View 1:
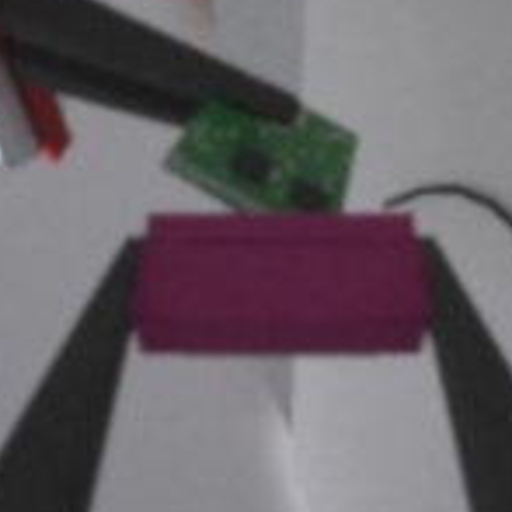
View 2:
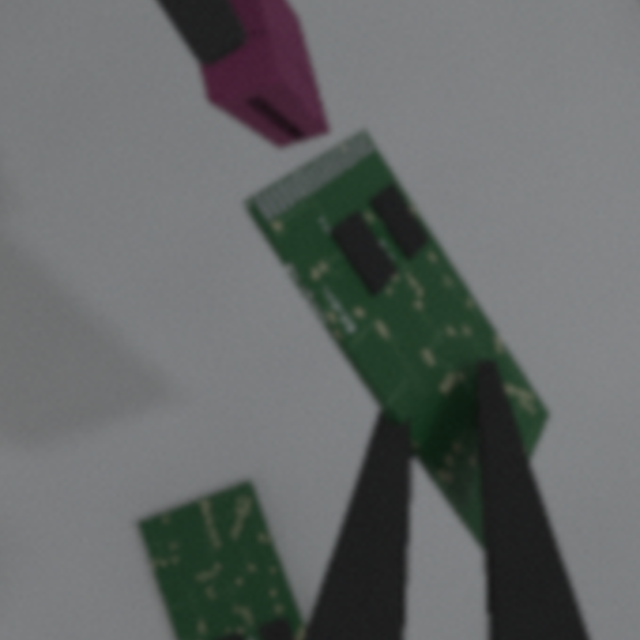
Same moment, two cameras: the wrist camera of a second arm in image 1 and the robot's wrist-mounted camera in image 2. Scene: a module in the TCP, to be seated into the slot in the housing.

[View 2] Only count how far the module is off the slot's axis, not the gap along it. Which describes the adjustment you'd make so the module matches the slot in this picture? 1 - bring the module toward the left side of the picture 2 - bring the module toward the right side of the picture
1
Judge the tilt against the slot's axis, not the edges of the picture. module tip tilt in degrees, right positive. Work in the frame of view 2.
-18
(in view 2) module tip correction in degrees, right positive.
18
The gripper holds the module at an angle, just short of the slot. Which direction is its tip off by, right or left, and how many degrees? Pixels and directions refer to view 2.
Left, 18 degrees
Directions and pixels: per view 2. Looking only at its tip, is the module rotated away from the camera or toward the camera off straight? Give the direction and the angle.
Toward the camera, 8°
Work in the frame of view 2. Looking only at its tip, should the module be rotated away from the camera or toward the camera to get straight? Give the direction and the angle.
Away from the camera, 8°
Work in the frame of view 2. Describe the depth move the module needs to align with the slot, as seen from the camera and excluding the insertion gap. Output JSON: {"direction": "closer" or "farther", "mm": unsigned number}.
{"direction": "farther", "mm": 7.1}
